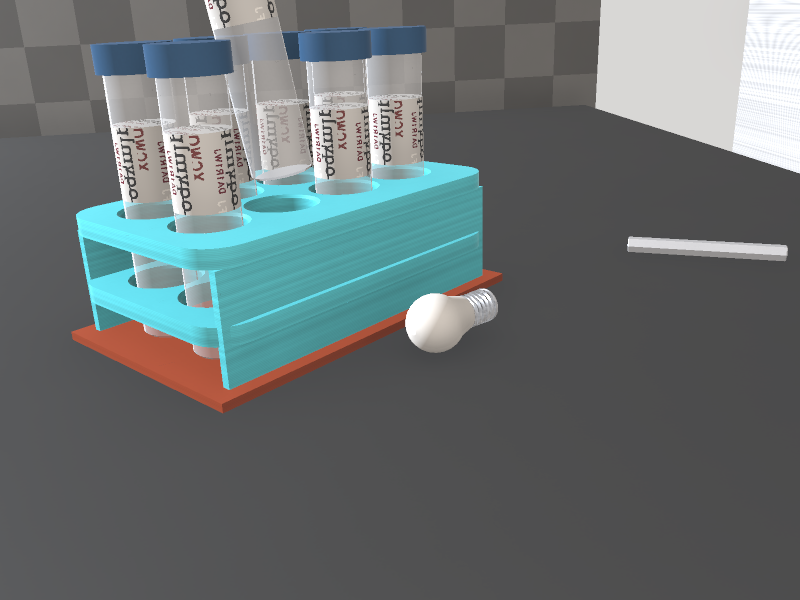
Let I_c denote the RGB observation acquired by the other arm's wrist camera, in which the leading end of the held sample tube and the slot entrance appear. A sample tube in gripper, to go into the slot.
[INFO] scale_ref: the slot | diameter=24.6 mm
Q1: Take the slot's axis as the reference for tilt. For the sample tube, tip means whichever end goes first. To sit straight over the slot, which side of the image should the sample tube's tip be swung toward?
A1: Left
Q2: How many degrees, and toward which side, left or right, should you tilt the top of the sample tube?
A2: 9 degrees, right
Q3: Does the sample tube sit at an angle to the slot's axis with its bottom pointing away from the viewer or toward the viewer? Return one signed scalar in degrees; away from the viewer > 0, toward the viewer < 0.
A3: 0
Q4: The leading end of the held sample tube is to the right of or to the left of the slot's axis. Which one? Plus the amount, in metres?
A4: 0.0012 m right
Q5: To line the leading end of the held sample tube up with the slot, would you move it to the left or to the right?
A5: Left
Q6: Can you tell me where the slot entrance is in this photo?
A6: (281, 203)
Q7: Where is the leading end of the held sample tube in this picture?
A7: (282, 172)
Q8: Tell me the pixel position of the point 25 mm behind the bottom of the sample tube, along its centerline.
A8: (264, 98)
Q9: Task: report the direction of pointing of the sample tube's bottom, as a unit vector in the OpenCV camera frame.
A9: [0.19, 0.91, 0.37]
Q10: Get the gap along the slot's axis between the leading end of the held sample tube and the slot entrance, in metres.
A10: 0.0109
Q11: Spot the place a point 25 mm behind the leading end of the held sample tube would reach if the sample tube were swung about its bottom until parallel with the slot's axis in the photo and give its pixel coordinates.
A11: (276, 97)
